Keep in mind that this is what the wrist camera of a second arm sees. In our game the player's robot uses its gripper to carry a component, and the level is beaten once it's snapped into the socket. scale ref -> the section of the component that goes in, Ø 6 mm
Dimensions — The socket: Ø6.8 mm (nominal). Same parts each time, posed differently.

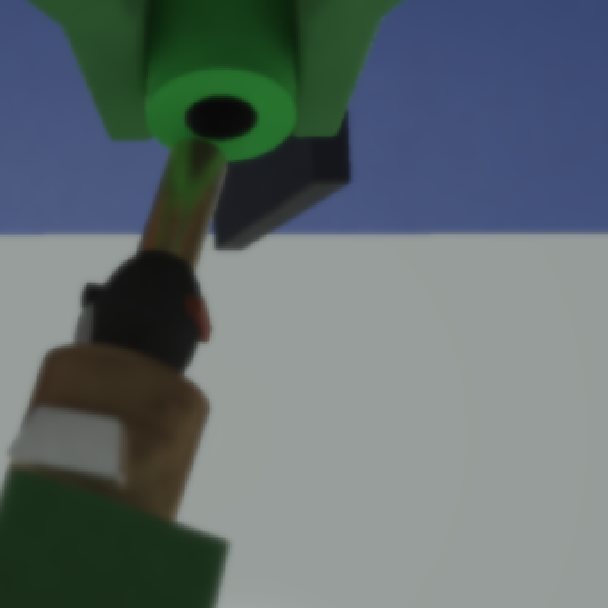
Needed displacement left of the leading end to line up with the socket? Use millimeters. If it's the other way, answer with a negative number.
-2.1

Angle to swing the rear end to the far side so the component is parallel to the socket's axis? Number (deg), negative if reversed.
+4
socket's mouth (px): x=221, y=118

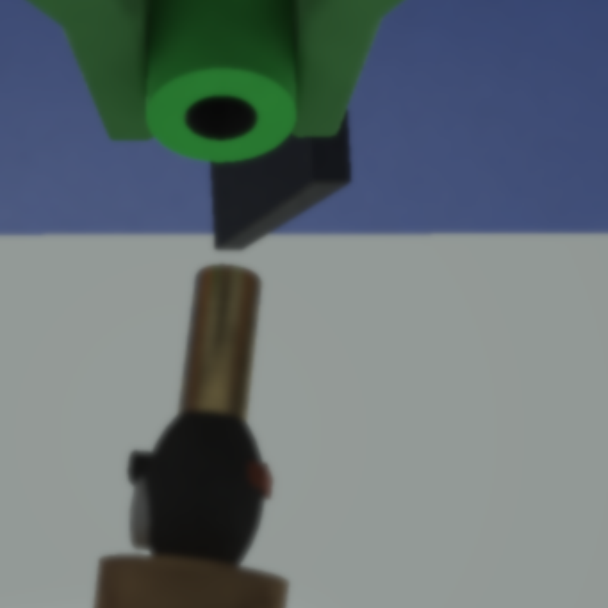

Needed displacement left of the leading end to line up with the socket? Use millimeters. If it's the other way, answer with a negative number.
+0.7

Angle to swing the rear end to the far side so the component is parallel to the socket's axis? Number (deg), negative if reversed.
-3
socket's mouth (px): x=221, y=118

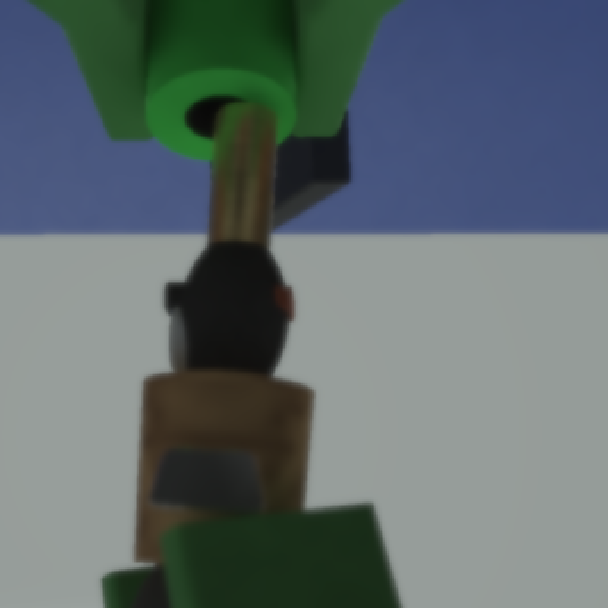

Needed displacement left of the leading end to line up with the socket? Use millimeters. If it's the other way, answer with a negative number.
+2.5

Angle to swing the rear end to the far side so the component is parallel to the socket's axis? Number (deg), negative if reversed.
-11
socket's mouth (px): x=221, y=118
